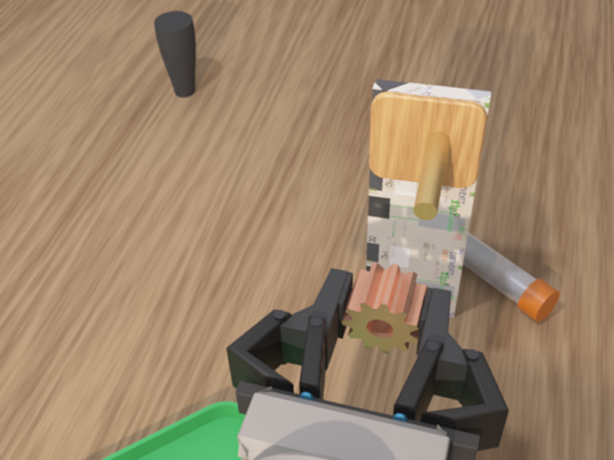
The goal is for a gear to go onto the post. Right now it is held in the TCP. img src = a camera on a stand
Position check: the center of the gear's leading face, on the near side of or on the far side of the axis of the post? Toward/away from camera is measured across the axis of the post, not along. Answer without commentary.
far side
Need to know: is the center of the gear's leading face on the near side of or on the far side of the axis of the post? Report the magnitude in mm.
far side, 3.3 mm
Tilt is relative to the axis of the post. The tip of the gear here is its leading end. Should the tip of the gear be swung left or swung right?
It should be swung left.
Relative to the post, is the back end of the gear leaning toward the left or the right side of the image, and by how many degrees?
Toward the left side, 3 degrees
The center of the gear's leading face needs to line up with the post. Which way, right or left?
right
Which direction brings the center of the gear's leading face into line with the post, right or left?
right
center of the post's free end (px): (425, 211)
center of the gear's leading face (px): (391, 288)
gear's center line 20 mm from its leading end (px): (381, 324)
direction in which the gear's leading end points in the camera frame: [0.28, -0.69, 0.67]
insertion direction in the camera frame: [0.23, -0.70, 0.67]
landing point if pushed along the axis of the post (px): (407, 213)
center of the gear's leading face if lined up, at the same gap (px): (410, 287)
